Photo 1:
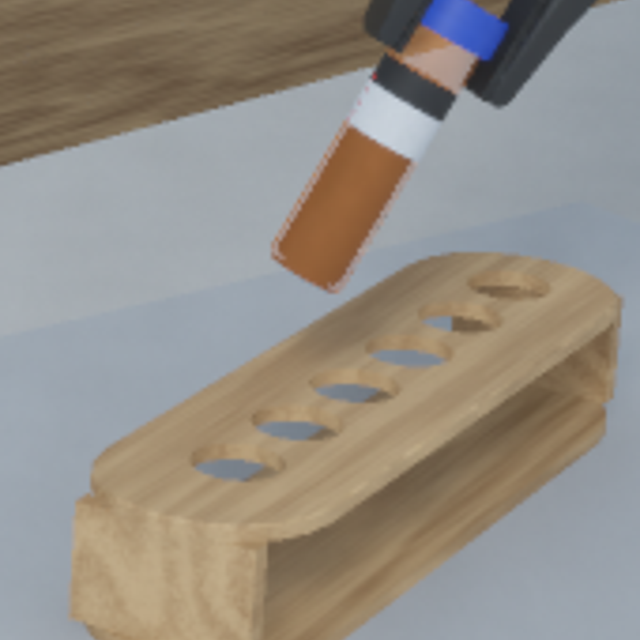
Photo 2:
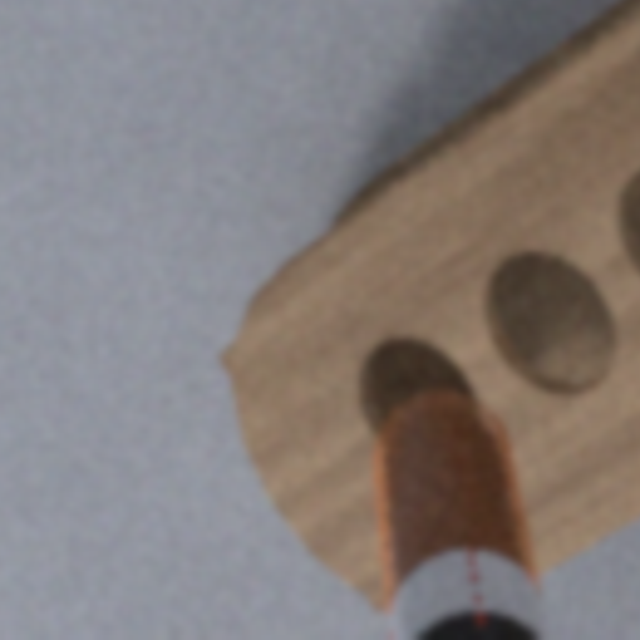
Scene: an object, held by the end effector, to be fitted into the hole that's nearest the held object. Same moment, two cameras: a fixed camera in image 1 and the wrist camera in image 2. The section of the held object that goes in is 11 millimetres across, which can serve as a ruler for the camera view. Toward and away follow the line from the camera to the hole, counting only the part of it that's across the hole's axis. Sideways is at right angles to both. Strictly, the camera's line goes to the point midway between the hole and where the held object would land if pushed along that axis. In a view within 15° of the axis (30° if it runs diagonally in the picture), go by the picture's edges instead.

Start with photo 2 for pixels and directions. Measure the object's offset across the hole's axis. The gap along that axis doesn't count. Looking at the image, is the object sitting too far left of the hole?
Yes
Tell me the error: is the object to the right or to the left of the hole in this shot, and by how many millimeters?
To the left, 0.6 millimeters
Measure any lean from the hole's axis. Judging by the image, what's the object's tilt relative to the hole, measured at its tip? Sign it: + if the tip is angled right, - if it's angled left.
-24°
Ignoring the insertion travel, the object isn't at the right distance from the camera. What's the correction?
Bring it closer to the camera.
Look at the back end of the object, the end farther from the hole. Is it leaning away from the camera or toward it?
Toward it
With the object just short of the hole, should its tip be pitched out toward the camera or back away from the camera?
Out toward the camera
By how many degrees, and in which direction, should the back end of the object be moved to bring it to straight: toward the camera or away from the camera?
18°, away from the camera
